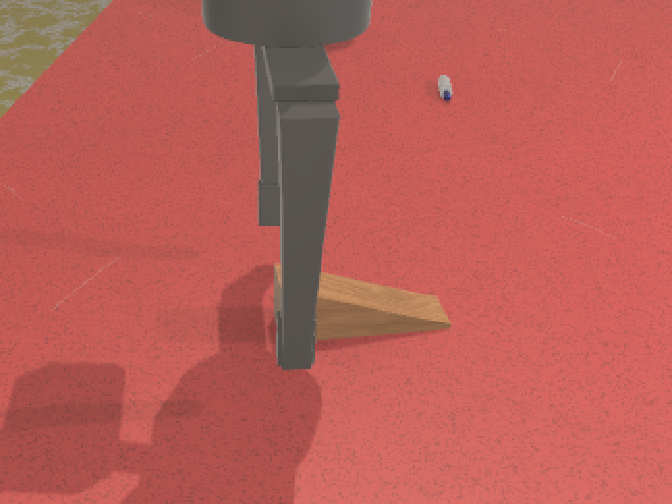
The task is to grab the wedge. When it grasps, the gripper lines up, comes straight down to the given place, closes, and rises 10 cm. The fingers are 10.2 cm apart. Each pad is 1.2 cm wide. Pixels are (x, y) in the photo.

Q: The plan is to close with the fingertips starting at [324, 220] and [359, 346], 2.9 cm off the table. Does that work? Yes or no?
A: No
